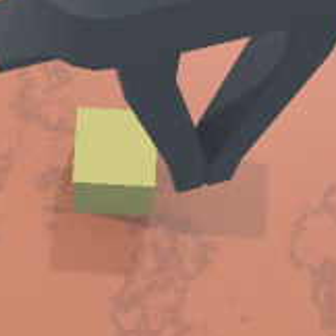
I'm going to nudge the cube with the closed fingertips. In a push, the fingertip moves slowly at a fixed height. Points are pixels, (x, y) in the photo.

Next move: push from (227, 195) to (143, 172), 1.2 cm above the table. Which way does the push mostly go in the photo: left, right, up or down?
left

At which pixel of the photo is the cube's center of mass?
(114, 162)

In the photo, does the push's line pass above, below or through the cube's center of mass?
Through it

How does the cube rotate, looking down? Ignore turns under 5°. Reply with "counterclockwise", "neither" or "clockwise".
neither
